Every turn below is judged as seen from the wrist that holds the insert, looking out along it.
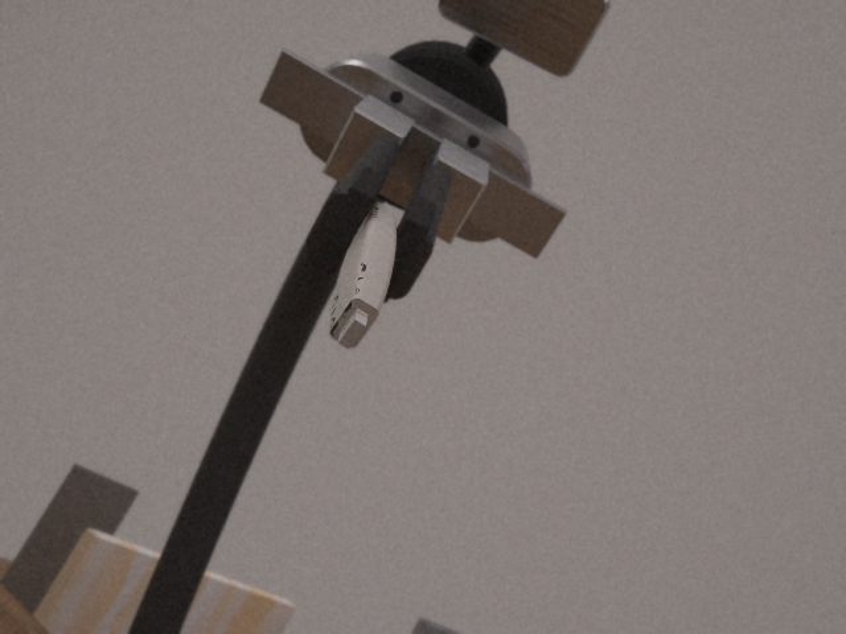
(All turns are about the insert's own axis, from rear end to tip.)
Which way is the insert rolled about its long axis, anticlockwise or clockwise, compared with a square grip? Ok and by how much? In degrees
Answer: 5.0° anticlockwise
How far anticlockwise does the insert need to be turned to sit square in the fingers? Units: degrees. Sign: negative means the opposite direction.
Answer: -5.0
